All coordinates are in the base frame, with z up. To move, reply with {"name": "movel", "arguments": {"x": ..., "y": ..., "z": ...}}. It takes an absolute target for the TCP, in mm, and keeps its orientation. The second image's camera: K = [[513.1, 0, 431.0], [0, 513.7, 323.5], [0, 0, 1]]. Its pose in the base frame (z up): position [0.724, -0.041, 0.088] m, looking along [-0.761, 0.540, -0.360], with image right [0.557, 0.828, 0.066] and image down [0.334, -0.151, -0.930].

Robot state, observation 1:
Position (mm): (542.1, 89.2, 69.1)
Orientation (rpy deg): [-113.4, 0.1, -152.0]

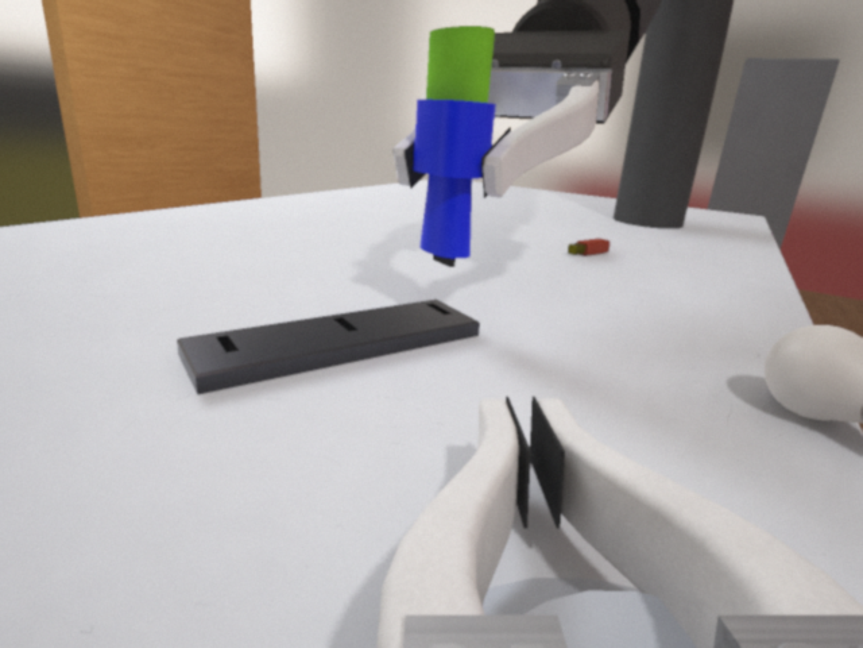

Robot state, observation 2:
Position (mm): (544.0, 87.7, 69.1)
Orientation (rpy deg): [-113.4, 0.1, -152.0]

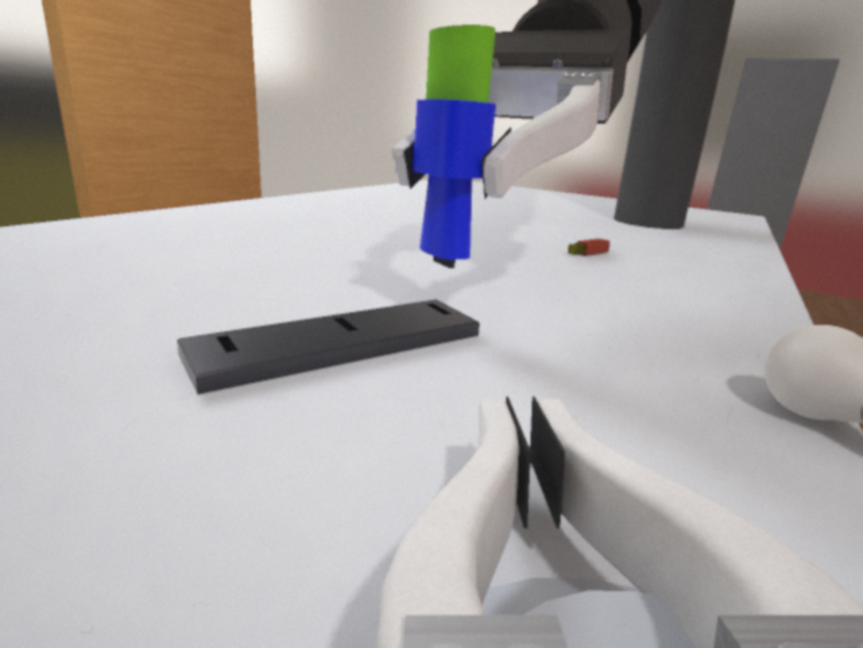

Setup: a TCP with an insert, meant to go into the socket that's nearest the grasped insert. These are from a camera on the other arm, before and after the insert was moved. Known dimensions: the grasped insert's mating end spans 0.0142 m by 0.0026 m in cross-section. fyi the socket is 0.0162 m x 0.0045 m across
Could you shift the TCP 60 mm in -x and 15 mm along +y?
{"name": "movel", "arguments": {"x": 484.0, "y": 102.7, "z": 69.1}}
